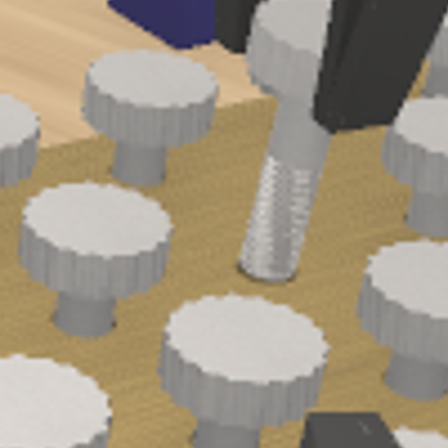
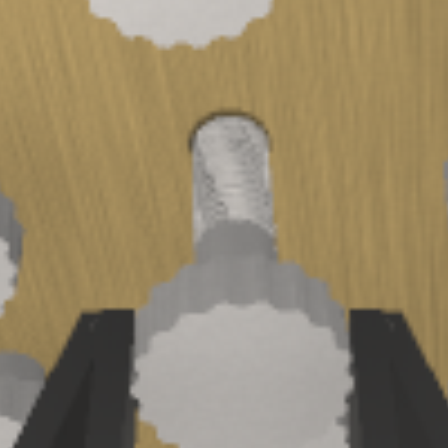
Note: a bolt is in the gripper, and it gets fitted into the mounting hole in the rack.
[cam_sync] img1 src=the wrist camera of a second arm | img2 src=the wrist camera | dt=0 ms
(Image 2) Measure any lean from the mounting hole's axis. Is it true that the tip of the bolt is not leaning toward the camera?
Yes

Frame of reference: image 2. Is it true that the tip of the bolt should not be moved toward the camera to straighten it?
No

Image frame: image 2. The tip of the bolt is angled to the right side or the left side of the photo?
It is angled to the left side.

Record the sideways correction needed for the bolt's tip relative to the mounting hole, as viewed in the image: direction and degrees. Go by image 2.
Right, 2.1°

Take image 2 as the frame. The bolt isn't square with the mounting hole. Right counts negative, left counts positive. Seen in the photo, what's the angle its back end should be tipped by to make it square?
2.1°
